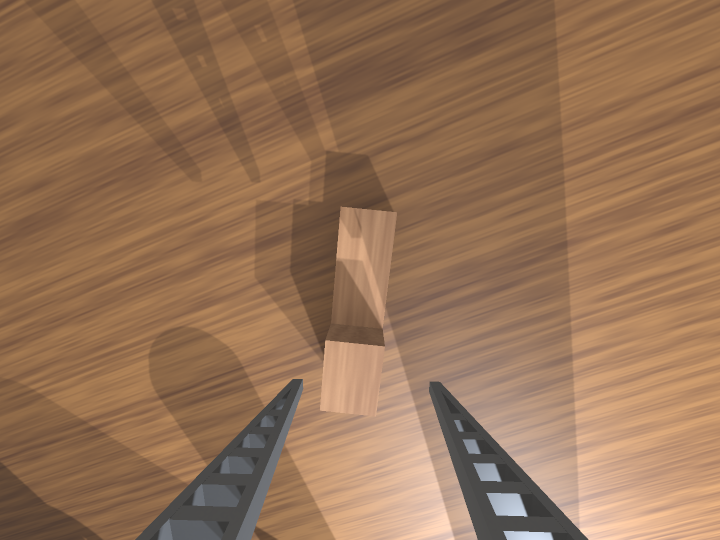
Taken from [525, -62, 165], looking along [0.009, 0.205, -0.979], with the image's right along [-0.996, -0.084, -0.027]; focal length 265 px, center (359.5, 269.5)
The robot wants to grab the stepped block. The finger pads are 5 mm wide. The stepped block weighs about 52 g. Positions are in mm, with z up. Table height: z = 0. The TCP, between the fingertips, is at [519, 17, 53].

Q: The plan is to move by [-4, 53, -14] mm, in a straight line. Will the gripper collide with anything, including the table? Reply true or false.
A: false

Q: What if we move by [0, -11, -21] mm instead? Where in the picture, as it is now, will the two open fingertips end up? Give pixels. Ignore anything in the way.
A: [312, 342] and [423, 344]

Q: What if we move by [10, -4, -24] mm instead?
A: [296, 349] and [402, 351]

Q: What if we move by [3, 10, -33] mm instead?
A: [309, 364] and [409, 366]

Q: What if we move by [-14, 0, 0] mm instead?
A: [331, 386] and [458, 389]
